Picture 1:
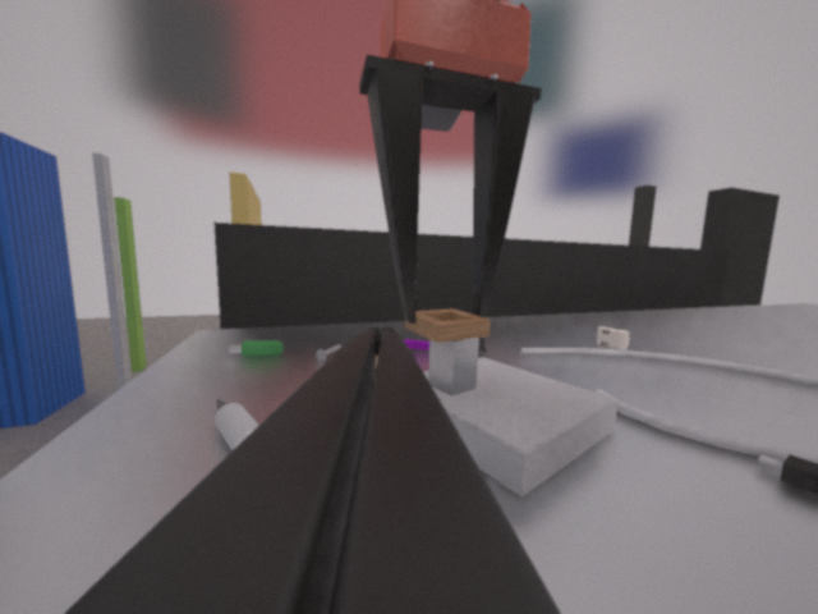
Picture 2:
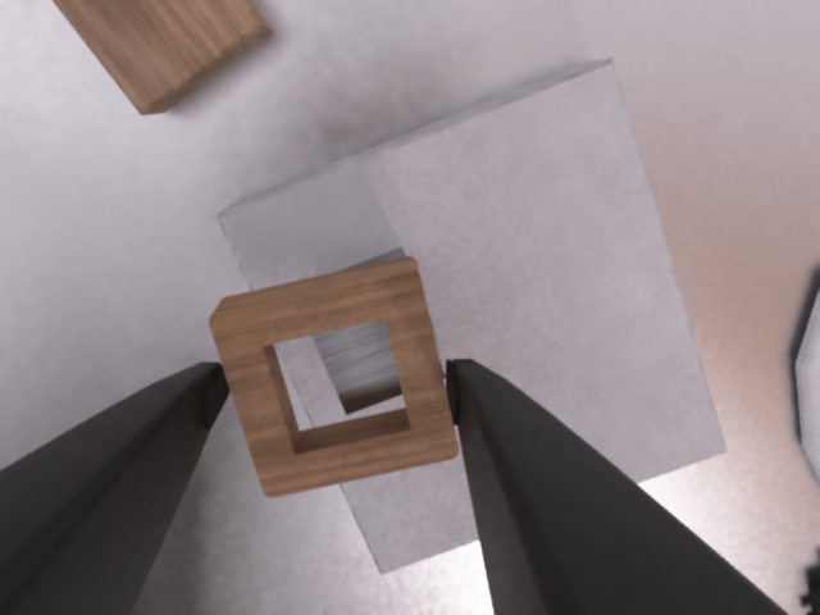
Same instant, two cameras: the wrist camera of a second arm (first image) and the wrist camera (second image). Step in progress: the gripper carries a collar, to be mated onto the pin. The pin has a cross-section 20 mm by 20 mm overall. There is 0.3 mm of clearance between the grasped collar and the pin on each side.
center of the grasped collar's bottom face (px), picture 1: (445, 331)
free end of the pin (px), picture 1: (454, 335)
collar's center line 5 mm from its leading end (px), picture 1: (446, 323)
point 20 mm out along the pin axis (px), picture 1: (455, 302)
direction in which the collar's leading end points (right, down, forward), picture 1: [-0.04, 0.98, 0.17]
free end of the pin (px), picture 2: (376, 349)
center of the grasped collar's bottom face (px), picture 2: (340, 368)
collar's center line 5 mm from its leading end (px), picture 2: (339, 379)
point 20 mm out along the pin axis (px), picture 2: (376, 390)
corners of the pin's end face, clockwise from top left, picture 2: (304, 320), (407, 280), (446, 378), (346, 415)
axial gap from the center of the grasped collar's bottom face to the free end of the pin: 3 mm
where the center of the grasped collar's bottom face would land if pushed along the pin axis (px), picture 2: (341, 362)
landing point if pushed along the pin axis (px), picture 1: (445, 337)

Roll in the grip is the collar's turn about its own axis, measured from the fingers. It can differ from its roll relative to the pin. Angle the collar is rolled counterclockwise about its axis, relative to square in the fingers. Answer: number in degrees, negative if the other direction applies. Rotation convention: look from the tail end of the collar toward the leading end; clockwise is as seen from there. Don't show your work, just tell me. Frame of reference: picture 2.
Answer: 12

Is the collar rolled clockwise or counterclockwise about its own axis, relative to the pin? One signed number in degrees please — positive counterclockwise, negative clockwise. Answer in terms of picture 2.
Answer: -8

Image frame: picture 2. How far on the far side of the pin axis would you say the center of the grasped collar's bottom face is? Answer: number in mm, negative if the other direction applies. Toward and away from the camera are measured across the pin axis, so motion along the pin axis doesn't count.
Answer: 3

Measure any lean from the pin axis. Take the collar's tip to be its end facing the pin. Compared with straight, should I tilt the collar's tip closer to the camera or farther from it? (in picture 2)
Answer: Farther from the camera.

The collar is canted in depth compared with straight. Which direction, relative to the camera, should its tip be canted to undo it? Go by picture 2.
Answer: Away from the camera

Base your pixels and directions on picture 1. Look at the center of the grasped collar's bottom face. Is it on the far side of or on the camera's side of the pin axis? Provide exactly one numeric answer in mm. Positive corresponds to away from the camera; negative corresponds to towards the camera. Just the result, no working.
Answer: -5

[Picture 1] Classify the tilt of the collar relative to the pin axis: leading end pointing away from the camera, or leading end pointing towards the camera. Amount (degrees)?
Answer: away, 2°

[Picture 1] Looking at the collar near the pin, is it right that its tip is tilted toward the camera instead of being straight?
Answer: No
